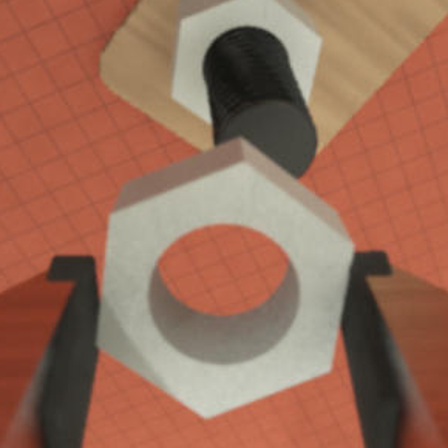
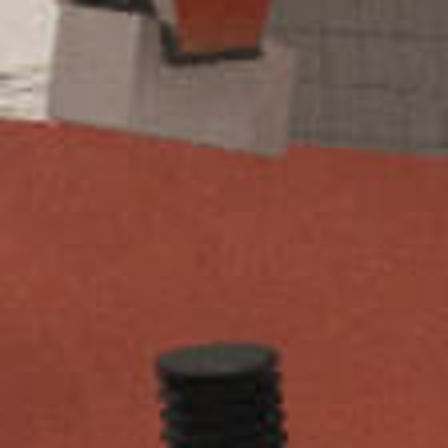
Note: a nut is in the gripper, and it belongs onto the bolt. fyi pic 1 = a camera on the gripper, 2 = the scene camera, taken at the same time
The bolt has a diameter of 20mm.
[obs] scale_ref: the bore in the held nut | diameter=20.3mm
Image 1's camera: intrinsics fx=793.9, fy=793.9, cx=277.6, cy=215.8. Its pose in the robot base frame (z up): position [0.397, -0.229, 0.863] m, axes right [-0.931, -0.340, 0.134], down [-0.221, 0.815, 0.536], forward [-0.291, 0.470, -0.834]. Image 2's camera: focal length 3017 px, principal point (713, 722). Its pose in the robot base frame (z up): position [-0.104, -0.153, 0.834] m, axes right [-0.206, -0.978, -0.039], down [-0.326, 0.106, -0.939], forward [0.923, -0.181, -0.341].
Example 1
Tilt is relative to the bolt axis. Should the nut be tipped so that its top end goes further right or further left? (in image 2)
left
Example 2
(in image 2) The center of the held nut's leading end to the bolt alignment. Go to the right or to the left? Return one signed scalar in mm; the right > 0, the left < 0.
4.7
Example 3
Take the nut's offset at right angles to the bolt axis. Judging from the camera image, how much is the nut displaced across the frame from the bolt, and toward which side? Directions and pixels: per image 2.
4.7 mm toward the left
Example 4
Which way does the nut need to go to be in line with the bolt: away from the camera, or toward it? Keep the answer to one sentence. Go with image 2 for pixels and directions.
It needs to go toward the camera.
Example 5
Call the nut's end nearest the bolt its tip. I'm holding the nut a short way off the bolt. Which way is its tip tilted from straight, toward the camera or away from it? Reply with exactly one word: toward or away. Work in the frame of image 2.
toward
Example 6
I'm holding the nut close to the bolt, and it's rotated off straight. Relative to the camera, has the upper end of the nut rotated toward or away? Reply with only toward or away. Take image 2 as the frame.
away
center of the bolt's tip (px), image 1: (267, 148)
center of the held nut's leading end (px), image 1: (223, 254)
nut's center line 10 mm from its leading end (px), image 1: (223, 277)
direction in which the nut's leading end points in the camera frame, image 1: [-0.08, -0.28, 0.96]
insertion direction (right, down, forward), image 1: [-0.13, -0.54, 0.83]
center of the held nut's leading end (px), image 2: (164, 139)
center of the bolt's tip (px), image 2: (216, 355)
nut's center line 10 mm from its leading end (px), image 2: (173, 73)
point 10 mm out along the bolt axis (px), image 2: (210, 291)
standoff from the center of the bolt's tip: 31.8 mm
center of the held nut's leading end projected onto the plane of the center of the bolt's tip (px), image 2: (185, 344)
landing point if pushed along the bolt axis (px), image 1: (210, 156)
